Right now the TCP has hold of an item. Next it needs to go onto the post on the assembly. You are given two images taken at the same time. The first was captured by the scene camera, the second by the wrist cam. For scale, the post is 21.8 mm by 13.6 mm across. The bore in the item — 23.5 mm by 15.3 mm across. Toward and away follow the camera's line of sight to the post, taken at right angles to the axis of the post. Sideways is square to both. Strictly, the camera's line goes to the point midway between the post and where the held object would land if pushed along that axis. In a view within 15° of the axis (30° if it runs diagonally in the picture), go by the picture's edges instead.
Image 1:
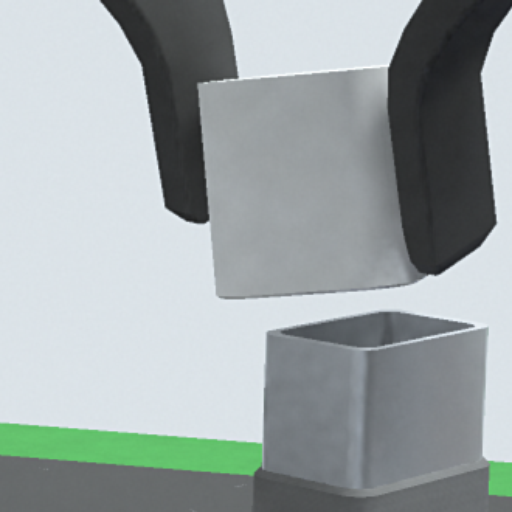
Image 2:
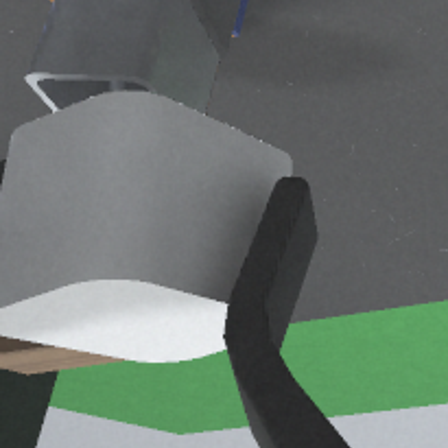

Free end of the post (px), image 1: [378, 329]
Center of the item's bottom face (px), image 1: [333, 281]
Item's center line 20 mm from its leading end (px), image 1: [317, 85]
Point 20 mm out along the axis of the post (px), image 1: [386, 130]
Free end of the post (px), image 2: [116, 117]
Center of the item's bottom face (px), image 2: [161, 149]
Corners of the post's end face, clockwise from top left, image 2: [18, 72], [145, 76], [199, 155], [90, 152]
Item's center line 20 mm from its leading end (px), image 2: [143, 313]
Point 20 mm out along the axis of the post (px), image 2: [66, 278]
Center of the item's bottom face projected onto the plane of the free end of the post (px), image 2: [169, 119]
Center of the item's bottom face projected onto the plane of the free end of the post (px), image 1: [332, 320]
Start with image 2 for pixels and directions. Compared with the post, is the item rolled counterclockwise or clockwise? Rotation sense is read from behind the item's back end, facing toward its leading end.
Counterclockwise
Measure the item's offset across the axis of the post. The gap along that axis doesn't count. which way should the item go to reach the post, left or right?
left
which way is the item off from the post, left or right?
right
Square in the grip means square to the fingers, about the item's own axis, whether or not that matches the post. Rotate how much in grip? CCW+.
-28°
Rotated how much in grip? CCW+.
+28°
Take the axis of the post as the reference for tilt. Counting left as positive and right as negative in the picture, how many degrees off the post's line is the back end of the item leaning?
-8°
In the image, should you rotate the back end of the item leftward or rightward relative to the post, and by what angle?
Leftward, 8°
